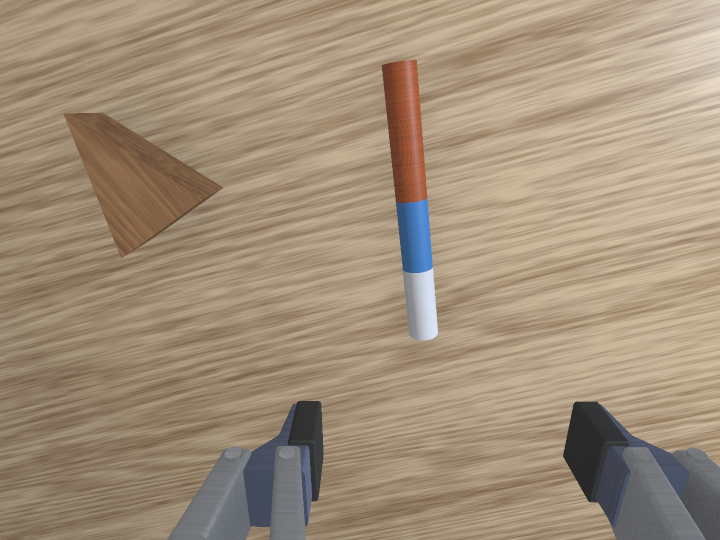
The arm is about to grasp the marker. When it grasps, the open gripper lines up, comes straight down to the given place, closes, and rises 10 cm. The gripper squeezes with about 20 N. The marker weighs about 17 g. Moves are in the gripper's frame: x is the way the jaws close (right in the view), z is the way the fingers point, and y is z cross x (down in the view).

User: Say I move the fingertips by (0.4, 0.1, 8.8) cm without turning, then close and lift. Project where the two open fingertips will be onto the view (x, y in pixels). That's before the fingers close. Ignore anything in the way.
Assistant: (345, 315) and (501, 315)

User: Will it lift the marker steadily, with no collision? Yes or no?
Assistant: No
